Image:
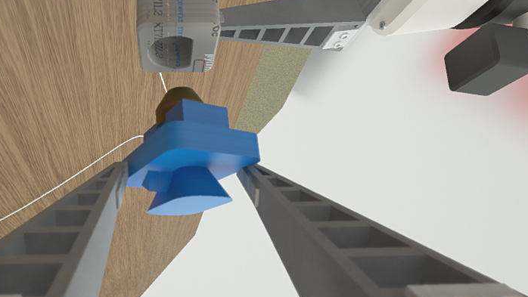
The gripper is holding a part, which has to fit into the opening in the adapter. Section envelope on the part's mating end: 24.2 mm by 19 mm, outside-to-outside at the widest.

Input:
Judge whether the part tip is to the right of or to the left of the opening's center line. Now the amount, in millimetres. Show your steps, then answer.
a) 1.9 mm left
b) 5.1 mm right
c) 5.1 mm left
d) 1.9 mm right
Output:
Tip at (180, 93), opening at (175, 53)
Gap along the axis ≈ 19.6 mm
Pushed straight in, it lands at (179, 58)
Its miss has a component of 4.0 px to the right
Scale that way ≈ 2.06 px/mm
Offset = 4.0 / 2.06 = 1.9 mm
Final answer: d
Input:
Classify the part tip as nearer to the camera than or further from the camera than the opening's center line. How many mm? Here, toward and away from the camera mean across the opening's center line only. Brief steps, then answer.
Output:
Tip at (180, 93), opening at (175, 53)
Gap along the axis ≈ 19.6 mm
Pushed straight in, it lands at (179, 58)
Its miss has a component of 4.4 px further from the camera
Scale that way ≈ 1.22 px/mm
Offset = 4.4 / 1.22 = 3.6 mm
Final answer: 3.6 mm further
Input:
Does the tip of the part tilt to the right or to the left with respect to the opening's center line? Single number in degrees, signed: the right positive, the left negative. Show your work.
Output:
Tip at (180, 93)
50 mm back along its center line: (187, 197)
If it were straight, that would be at (183, 197)
The difference has a component of 3.4 px to the right
At about 2.32 px/mm, that's 3.4 / 2.32 = 1.5 mm
Its tail end leans asin(1.5 / 50) = 2° that way, so its tip points to the left
Final answer: -2
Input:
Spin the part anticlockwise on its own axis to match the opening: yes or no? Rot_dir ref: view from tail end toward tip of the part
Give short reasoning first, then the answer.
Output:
Across its tip, its midline runs from (170, 91) to (190, 95)
Matched to the opening, that would run from (169, 94) to (191, 93)
So it's rolled about 26° clockwise
Final answer: Yes
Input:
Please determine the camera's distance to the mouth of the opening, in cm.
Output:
18.2 cm
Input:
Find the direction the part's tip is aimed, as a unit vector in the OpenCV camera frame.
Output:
[-0.05, -0.95, 0.30]
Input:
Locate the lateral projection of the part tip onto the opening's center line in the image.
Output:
(176, 90)
